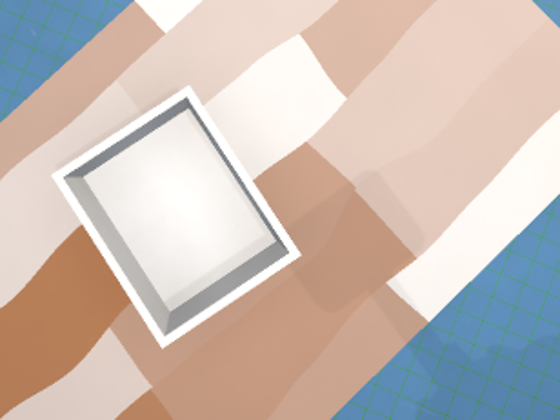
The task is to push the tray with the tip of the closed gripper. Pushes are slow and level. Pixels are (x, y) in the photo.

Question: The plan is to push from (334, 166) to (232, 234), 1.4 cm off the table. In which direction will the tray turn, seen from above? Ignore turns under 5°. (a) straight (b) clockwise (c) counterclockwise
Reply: b
